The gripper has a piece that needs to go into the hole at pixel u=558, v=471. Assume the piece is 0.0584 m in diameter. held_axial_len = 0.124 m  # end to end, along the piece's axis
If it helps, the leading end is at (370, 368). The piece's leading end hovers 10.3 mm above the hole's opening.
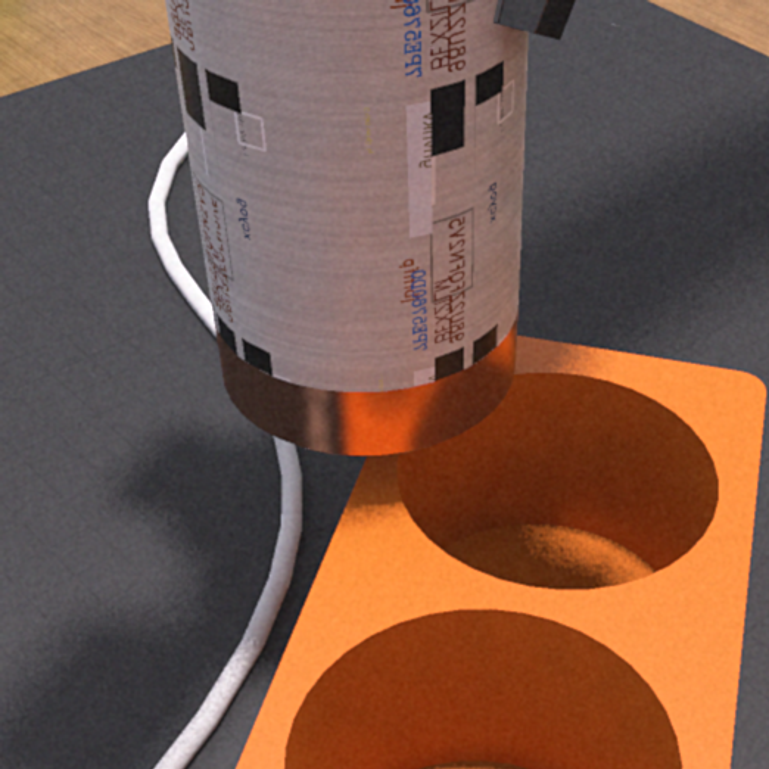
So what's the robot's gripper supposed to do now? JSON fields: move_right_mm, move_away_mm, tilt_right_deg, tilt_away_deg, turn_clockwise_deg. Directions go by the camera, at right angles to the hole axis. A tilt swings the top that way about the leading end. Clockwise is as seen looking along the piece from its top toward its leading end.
{"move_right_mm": 38.2, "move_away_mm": -17.8, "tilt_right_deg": 1, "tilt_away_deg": -1, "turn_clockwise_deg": 0}
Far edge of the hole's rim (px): (554, 372)
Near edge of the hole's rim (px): (563, 589)
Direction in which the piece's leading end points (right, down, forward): [-0.04, 0.72, 0.69]
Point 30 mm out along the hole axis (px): (570, 350)
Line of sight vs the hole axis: 48°
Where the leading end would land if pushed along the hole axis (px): (371, 407)
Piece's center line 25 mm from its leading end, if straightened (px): (367, 262)
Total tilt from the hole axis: 1°
